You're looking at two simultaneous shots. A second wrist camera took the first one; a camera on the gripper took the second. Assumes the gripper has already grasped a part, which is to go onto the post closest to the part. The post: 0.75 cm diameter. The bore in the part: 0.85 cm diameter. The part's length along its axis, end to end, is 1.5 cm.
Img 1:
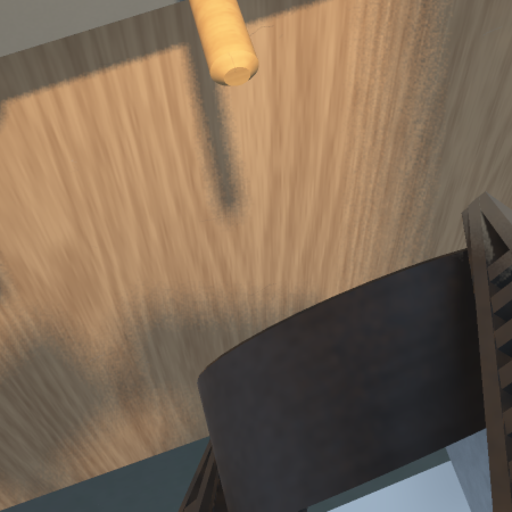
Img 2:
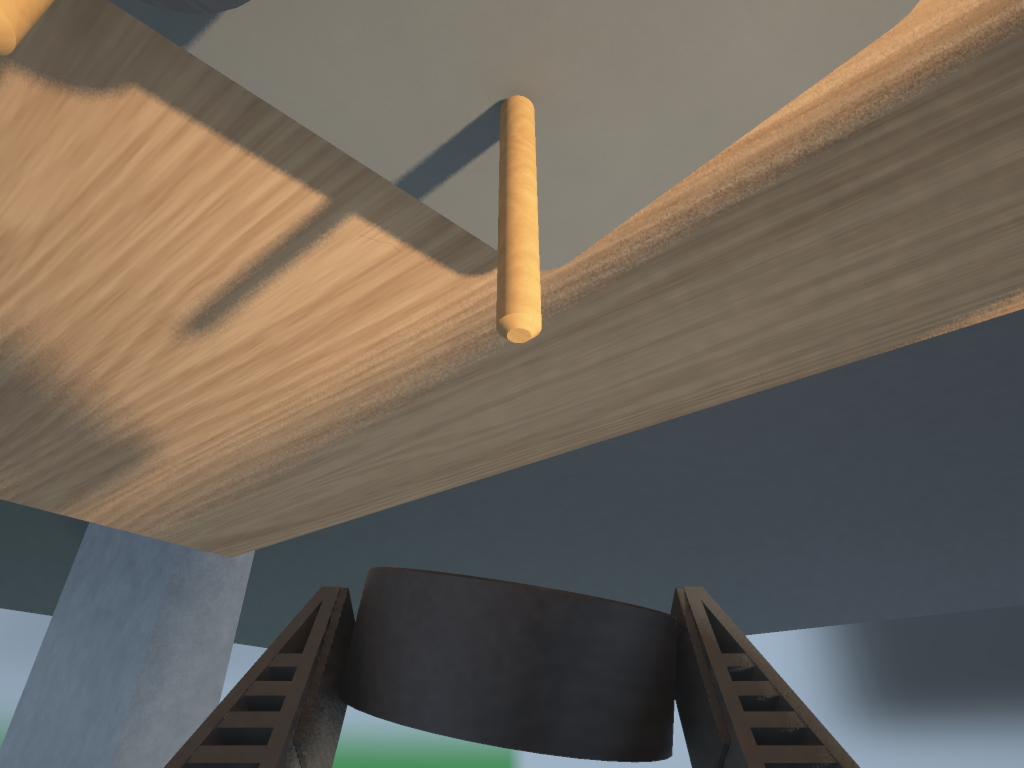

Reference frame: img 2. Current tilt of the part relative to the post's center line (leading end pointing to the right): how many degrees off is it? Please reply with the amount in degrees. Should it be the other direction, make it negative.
8.9

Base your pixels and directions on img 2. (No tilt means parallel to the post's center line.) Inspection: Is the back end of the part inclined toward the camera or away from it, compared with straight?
The back end is inclined 9.7° away from the camera.

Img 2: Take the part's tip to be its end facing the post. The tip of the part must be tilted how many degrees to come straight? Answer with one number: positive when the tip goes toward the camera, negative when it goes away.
-9.7°

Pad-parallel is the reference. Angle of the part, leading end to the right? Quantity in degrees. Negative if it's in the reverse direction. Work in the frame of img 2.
8.8

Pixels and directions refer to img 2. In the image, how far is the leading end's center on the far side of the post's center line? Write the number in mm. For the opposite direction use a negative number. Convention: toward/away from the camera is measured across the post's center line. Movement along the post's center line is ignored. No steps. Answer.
9.3

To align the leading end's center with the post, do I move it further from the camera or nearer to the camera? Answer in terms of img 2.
nearer
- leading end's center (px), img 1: (370, 314)
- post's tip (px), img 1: (237, 76)
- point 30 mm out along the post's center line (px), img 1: (293, 248)
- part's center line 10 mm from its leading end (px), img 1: (401, 397)
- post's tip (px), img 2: (519, 335)
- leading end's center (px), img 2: (520, 595)
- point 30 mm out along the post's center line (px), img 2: (520, 512)
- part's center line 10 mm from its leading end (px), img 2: (509, 673)
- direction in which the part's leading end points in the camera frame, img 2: [0.15, -0.91, 0.38]
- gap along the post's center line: 38.7 mm
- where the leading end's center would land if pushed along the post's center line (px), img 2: (518, 368)
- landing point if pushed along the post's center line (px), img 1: (285, 91)

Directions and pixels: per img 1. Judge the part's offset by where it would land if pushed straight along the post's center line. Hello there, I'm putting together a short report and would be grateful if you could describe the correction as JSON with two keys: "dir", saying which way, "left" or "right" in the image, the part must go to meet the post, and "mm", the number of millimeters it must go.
{"dir": "left", "mm": 6.2}
